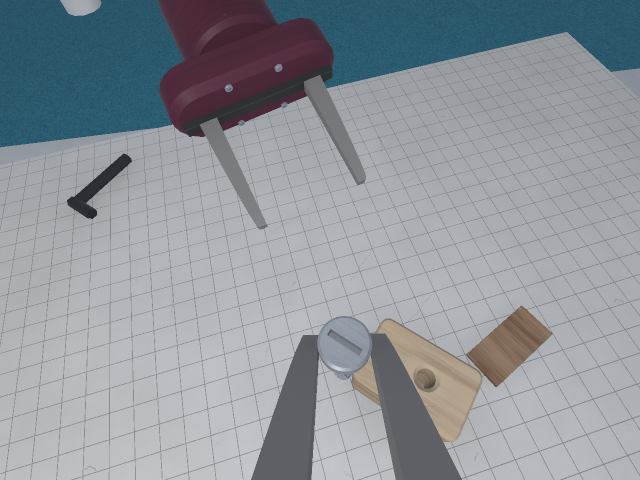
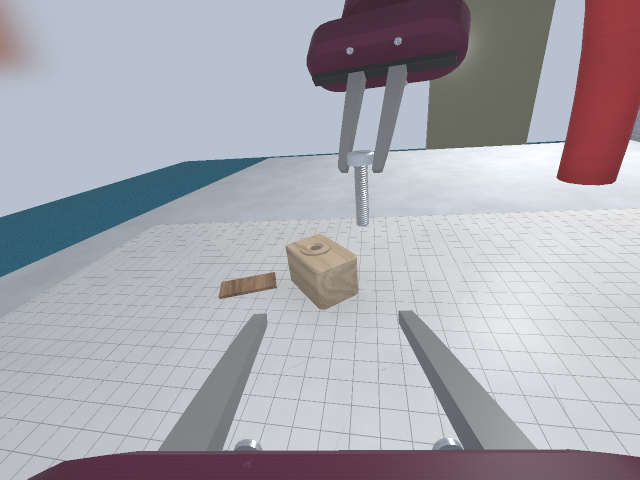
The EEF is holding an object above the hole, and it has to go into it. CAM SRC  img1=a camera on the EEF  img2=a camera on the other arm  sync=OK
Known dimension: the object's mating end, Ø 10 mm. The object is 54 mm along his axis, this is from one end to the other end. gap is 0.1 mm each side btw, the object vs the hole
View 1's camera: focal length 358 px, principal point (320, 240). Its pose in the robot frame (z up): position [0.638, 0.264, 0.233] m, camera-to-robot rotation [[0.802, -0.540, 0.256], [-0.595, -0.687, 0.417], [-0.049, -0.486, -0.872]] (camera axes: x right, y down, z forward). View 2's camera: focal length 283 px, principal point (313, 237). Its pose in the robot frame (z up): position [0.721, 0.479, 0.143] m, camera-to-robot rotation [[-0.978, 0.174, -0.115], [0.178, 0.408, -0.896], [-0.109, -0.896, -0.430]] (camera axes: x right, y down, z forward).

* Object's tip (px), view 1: (343, 369)
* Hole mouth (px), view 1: (426, 377)
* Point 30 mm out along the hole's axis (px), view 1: (440, 368)
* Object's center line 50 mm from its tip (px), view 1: (344, 344)
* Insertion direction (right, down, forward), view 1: [0.05, 0.49, 0.87]
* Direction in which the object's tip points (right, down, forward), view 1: [0.05, 0.49, 0.87]
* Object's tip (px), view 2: (362, 224)
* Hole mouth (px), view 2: (315, 246)
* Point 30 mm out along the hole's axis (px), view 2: (311, 214)
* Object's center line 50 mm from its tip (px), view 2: (360, 158)
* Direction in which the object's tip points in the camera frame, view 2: [0.11, 0.90, 0.43]
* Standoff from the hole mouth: 25.6 mm
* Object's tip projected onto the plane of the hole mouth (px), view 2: (363, 253)
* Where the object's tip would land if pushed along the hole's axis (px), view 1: (343, 377)

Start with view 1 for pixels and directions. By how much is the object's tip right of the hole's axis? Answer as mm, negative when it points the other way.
-44.4

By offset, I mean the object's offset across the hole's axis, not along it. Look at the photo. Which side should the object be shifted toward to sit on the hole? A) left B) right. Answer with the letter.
B

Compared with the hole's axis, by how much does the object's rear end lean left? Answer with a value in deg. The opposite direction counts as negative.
0
